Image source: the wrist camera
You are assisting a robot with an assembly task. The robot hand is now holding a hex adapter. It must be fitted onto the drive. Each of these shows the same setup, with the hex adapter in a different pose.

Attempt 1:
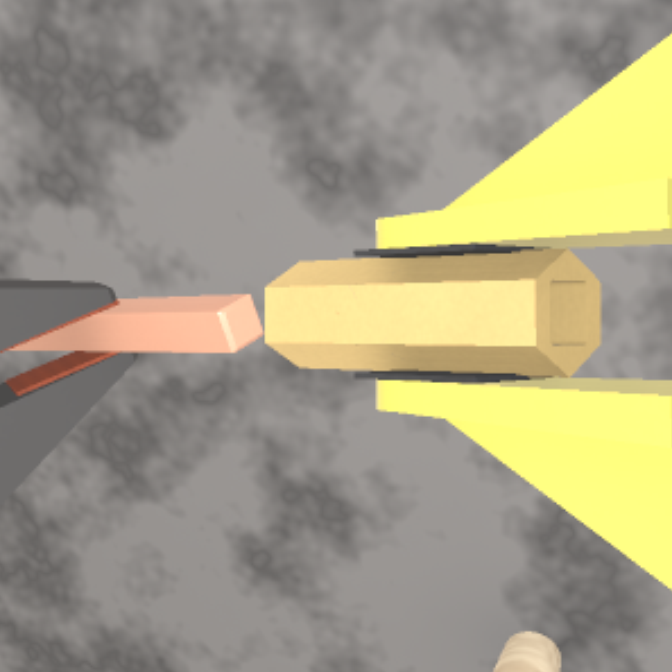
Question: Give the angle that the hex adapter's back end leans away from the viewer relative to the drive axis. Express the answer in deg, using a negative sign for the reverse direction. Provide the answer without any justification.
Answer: 0

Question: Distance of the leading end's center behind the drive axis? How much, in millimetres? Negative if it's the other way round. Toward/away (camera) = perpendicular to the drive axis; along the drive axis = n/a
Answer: -3.3

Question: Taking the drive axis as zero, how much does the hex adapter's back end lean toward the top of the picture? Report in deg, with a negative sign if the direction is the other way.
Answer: 0

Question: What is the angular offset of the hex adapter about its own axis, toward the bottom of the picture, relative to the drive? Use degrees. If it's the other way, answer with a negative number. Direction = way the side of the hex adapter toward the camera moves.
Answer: -24

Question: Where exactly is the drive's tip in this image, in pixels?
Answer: (244, 323)

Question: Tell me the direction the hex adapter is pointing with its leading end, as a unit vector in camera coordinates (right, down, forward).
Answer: [-0.75, 0.04, 0.66]

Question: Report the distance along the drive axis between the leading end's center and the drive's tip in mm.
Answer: 14.5 mm

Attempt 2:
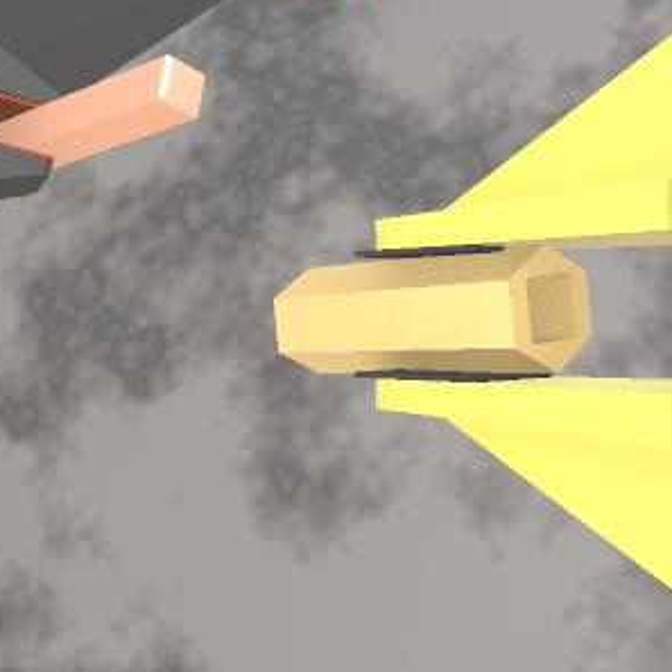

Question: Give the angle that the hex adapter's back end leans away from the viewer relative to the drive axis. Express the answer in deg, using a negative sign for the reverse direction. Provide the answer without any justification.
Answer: -10

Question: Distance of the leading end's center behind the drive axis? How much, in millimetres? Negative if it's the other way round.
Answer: 6.2

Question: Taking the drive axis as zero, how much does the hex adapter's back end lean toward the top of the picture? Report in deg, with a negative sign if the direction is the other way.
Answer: -2

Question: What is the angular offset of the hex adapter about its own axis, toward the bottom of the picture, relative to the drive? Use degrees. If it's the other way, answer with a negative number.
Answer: 22

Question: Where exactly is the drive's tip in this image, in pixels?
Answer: (185, 85)

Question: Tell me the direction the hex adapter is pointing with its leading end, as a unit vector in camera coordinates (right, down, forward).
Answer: [-0.66, 0.07, 0.75]

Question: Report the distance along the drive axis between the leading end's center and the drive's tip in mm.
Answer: 4.2 mm
